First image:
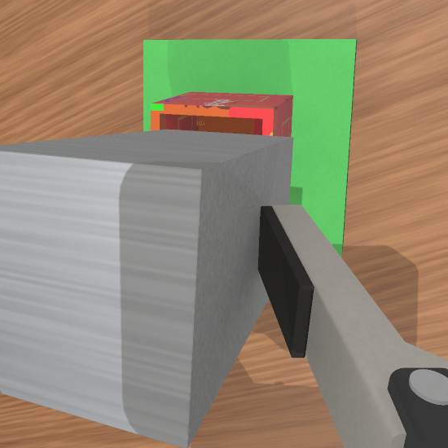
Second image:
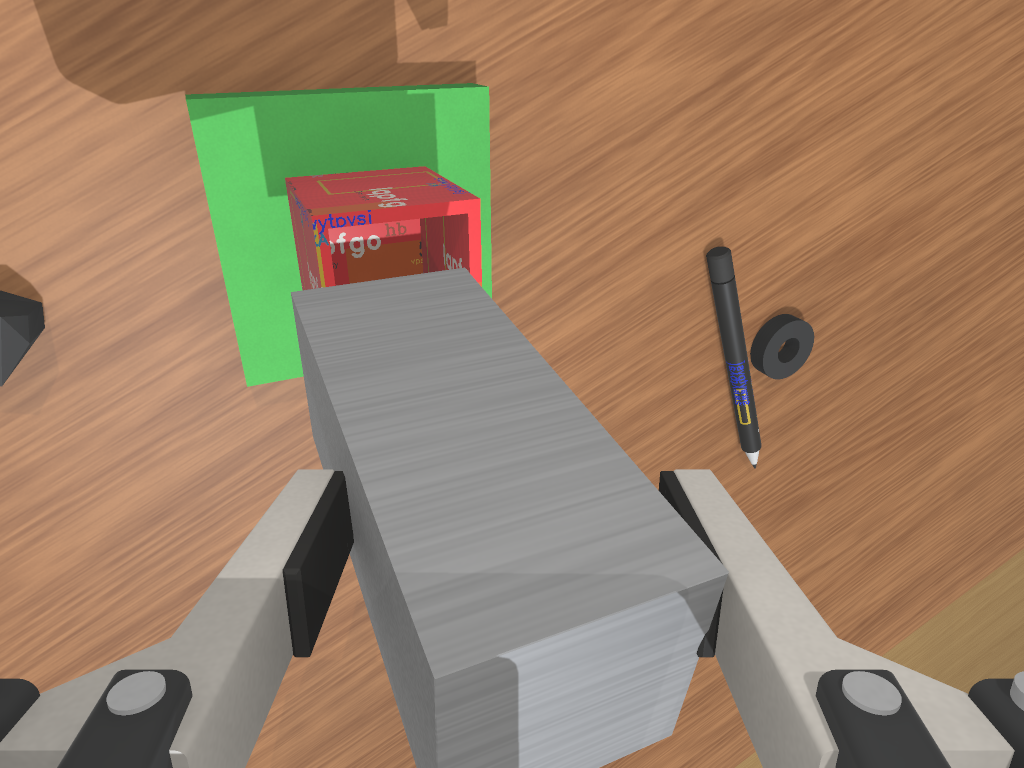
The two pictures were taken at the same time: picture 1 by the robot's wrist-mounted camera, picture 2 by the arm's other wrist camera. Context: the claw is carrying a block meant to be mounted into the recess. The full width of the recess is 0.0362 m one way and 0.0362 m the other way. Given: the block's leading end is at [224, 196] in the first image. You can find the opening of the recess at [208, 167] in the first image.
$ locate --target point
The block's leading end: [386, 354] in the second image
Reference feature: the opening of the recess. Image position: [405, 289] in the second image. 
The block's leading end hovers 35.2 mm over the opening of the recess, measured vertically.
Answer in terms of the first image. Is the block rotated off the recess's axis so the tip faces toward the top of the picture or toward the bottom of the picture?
Down

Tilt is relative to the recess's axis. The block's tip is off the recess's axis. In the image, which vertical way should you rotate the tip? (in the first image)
Up

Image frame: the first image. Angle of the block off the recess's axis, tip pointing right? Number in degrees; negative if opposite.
0

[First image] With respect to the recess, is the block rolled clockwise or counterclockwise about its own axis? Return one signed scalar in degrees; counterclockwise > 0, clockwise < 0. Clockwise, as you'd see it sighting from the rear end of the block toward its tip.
0

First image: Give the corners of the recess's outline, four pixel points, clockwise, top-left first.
[159, 113], [262, 118], [258, 224], [159, 211]

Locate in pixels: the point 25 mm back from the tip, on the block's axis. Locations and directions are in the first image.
[198, 211]

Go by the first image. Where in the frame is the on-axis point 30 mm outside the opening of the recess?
[180, 188]

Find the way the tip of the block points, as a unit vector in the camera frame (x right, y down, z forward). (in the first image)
[0.40, -0.05, 0.92]

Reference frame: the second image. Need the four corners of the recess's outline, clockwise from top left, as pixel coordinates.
[328, 228], [468, 213], [471, 340], [345, 362]

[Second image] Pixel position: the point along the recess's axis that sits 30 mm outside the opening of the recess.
[442, 331]

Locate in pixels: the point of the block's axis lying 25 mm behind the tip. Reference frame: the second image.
[422, 420]

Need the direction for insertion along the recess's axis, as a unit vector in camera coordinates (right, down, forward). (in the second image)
[-0.39, -0.44, 0.81]

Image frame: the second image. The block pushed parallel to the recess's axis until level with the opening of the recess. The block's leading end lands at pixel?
[351, 299]

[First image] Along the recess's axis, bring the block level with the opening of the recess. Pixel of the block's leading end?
[249, 169]
